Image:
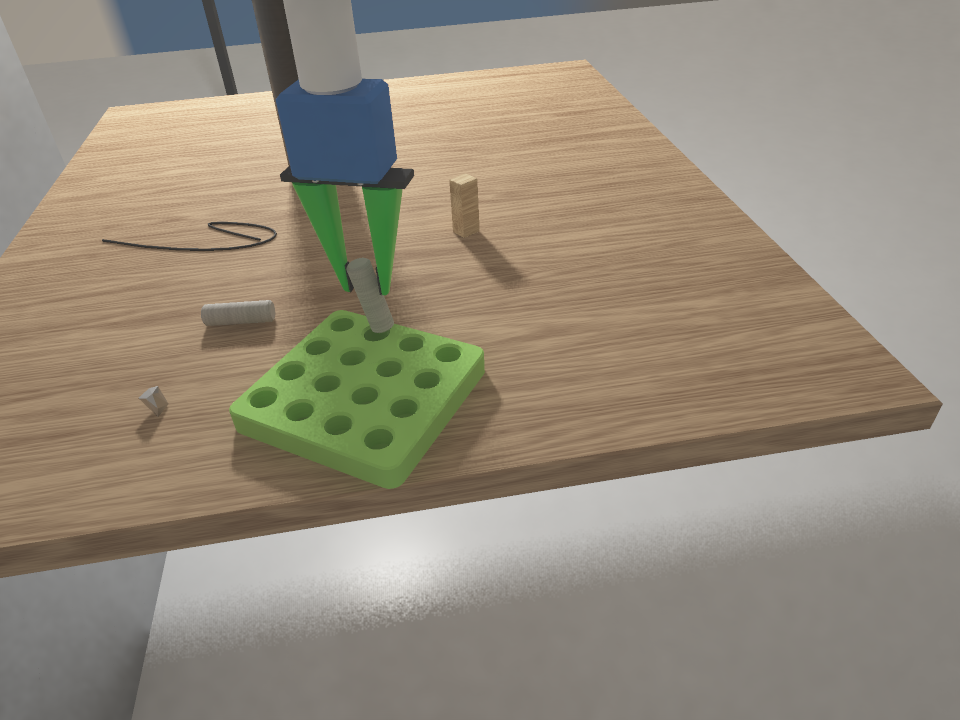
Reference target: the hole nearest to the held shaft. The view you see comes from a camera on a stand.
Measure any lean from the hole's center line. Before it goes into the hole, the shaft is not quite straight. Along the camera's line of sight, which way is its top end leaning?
Away from the camera

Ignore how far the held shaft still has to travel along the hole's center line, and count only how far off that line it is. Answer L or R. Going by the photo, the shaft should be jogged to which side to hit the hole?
L

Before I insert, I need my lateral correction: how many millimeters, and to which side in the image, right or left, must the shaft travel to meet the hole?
7 mm, left

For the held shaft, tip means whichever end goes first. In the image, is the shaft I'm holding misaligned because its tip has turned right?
Yes

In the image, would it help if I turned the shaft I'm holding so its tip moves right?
No
